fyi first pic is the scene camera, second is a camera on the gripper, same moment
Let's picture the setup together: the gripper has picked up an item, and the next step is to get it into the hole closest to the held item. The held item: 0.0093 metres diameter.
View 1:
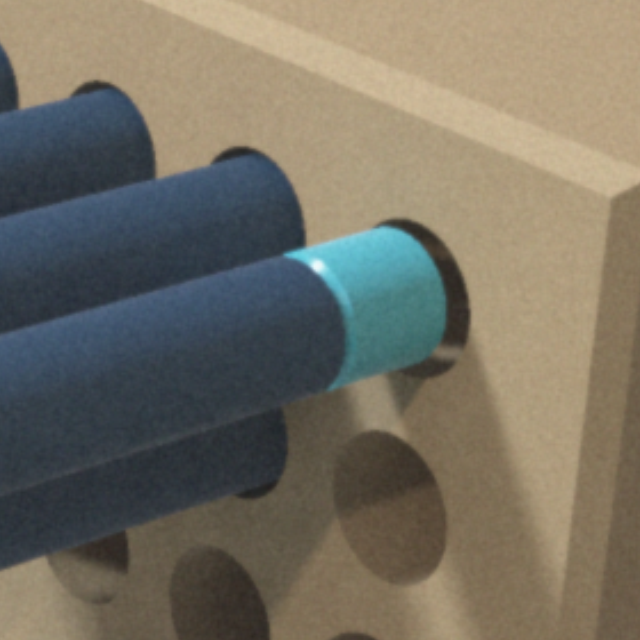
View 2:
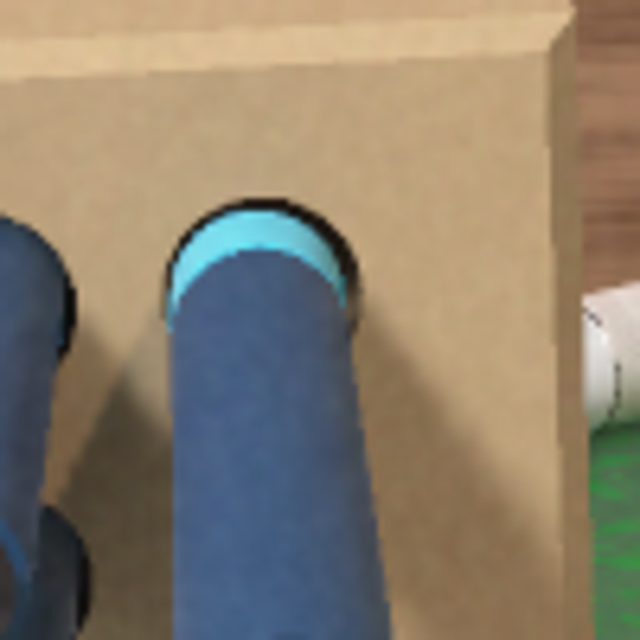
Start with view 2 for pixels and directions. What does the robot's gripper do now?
It's lined up and straight, so slide it straight in.
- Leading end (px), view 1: (405, 292)
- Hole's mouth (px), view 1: (410, 298)
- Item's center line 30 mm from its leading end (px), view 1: (59, 397)
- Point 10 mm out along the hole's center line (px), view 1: (300, 331)
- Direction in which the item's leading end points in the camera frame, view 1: [0.79, -0.20, 0.58]
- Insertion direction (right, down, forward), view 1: [0.80, -0.20, 0.57]
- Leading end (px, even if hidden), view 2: (256, 290)
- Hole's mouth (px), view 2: (262, 295)
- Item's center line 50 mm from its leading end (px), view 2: (275, 543)
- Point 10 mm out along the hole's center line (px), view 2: (264, 339)
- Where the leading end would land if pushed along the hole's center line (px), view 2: (256, 290)
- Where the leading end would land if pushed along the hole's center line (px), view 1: (407, 292)
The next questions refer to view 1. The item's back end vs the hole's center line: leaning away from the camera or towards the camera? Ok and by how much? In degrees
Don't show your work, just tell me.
Towards, 0.3 deg
